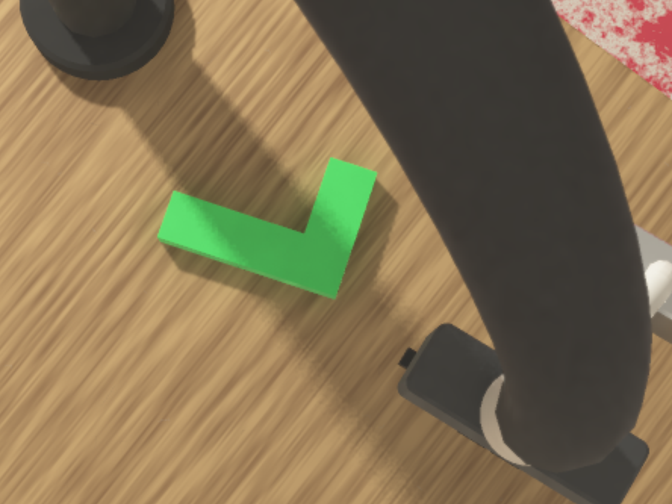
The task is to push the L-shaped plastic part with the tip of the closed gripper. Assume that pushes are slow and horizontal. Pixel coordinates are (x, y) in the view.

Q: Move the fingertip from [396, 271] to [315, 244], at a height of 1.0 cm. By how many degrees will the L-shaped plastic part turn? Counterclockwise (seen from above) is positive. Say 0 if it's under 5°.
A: 0
